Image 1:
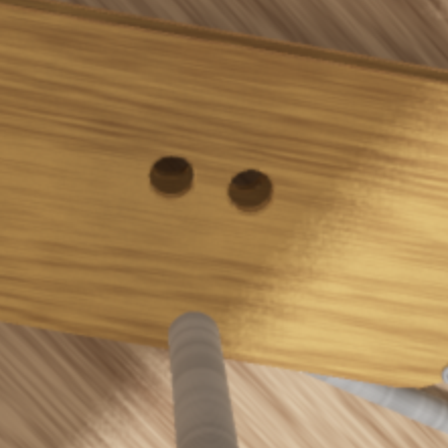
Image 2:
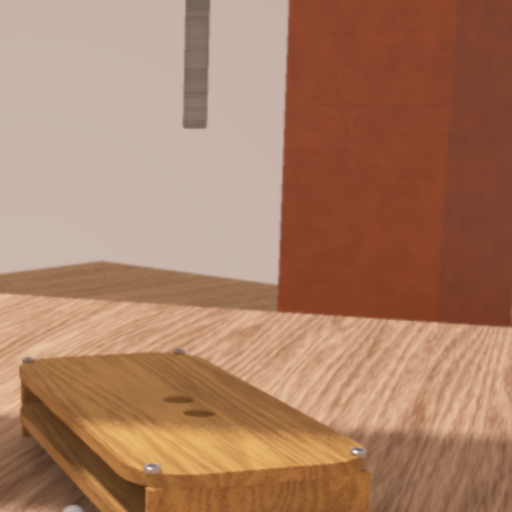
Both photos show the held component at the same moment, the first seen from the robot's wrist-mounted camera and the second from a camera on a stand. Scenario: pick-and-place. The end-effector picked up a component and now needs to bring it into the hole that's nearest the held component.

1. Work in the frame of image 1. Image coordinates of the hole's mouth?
x=171, y=178

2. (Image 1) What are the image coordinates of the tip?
x=193, y=334

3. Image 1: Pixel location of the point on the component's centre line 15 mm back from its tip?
x=199, y=383

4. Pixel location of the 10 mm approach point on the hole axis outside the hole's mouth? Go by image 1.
x=173, y=193

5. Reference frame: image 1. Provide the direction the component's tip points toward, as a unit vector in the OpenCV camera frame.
[0.00, -0.22, 0.98]

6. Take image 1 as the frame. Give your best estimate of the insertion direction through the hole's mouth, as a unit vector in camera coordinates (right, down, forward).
[0.00, -0.22, 0.98]

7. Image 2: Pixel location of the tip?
x=194, y=128

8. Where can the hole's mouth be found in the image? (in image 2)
x=179, y=399

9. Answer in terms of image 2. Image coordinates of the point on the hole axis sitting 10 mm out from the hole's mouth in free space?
x=179, y=368

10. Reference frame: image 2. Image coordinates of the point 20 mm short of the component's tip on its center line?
x=196, y=61

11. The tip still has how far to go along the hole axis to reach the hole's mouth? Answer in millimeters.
84.4 mm

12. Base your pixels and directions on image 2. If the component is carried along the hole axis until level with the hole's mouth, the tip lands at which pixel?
x=188, y=398

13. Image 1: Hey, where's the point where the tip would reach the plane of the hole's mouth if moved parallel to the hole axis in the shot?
x=172, y=162

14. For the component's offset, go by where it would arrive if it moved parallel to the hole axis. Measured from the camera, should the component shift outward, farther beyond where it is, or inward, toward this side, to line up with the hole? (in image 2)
Inward

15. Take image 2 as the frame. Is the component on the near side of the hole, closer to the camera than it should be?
No

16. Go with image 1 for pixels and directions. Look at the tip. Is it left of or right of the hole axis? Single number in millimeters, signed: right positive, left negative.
+0.6
